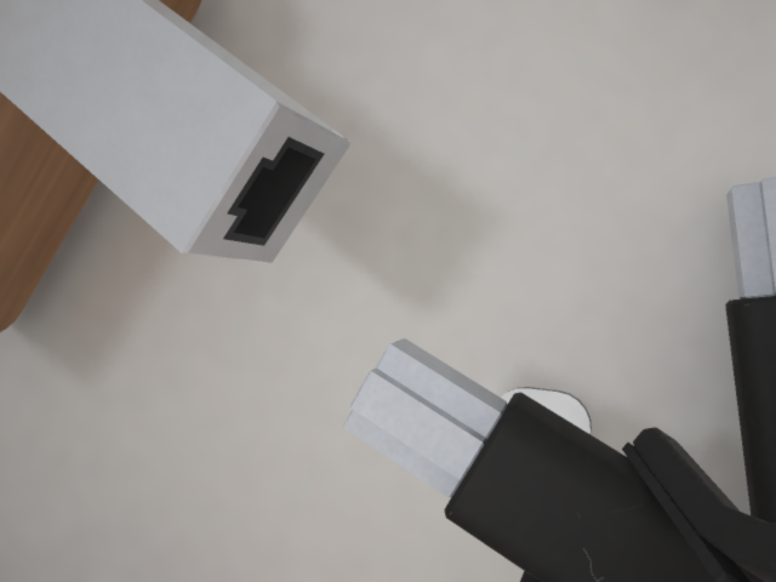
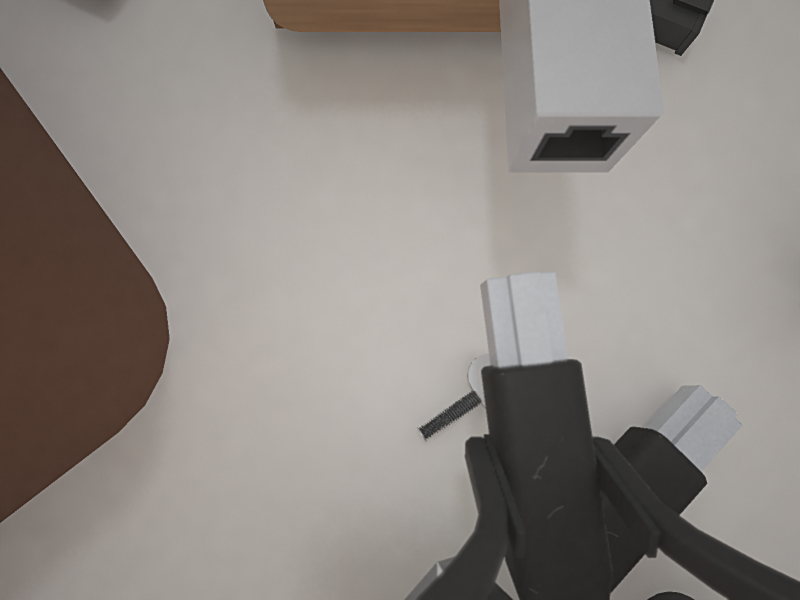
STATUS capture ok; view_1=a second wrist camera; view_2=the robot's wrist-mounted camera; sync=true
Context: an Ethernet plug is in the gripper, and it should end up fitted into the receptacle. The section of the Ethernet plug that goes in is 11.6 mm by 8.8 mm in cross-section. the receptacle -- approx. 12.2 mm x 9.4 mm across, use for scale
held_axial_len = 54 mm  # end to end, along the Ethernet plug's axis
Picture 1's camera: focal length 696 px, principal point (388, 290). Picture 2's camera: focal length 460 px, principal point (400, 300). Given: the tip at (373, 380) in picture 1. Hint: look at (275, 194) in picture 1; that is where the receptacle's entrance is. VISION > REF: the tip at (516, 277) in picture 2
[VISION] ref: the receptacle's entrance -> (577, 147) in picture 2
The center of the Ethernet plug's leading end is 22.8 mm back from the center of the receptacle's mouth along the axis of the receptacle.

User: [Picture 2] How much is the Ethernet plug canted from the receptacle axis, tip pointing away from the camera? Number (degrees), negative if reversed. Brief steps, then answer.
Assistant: If it were straight, the Ethernet plug would be seen about 76° from end-on
It's seen about 83° from end-on
Its rear end leans 83 - 76 = 7° away from the camera, so its tip points towards the camera
=> -7
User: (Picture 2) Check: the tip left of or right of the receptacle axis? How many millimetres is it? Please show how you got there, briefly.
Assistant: Tip at (516, 277), receptacle at (577, 147)
Gap along the axis ≈ 22.8 mm
Pushed straight in, it lands at (509, 158)
Its miss has a component of 68.5 px left
Scale that way ≈ 5.83 px/mm
Offset = 68.5 / 5.83 = 11.7 mm
=> left, 11.7 mm
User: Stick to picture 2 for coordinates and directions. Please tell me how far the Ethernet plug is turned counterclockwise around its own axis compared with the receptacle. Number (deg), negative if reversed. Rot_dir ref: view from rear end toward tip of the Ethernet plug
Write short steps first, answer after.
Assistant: Across its tip, its midline runs from (483, 281) to (548, 274)
Matched to the receptacle, that would run from (483, 281) to (548, 274)
So it's rolled about 0°
=> 0
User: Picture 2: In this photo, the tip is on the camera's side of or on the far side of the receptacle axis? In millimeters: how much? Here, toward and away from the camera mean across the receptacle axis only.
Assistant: far side, 0.1 mm
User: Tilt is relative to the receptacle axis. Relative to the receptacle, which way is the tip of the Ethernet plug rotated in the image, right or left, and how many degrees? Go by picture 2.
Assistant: Left, 4 degrees
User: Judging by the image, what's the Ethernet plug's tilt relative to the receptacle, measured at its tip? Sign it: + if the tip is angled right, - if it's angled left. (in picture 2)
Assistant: -4°
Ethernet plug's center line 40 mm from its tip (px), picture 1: (679, 577)
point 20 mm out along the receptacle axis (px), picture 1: (397, 292)
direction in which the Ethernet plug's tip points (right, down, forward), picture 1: [-0.83, -0.51, 0.22]
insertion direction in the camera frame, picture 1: [-0.74, -0.60, 0.30]
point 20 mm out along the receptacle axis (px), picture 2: (586, 255)
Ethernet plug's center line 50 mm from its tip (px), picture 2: (557, 576)
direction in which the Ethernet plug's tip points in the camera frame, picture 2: [-0.11, -0.99, 0.10]
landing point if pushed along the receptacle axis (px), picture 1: (244, 269)
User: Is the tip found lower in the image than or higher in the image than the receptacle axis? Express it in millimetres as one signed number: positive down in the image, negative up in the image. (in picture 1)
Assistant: 9.7
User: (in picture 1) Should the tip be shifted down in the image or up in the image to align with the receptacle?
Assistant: up
